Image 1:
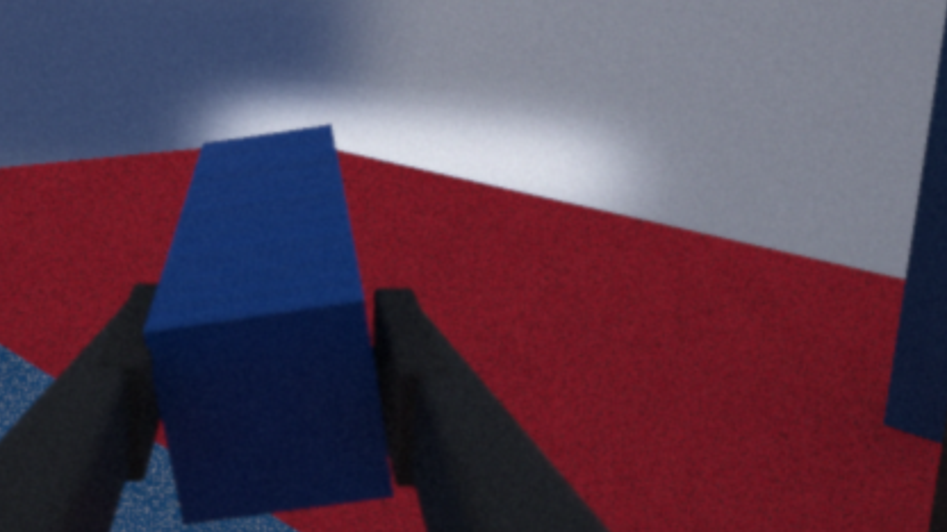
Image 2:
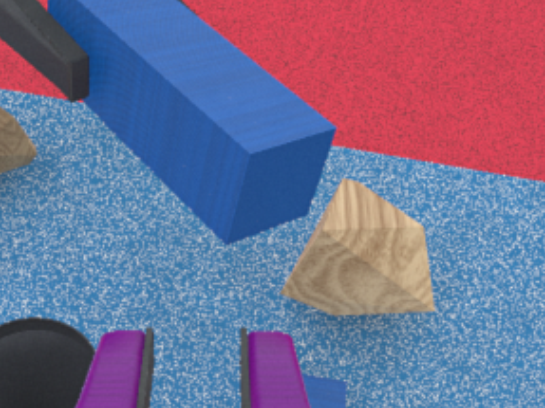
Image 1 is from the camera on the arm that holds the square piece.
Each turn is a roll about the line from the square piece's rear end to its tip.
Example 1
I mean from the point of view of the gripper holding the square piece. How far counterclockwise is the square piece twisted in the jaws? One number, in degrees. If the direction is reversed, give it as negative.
10
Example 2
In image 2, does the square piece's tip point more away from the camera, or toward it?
toward
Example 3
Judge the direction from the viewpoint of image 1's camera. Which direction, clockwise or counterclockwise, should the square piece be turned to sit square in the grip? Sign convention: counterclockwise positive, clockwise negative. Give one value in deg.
-10
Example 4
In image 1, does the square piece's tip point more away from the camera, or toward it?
away
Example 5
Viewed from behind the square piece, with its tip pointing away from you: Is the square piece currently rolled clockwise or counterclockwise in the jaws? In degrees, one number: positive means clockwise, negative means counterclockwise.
-10
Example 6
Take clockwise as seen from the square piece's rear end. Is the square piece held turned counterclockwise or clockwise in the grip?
counterclockwise
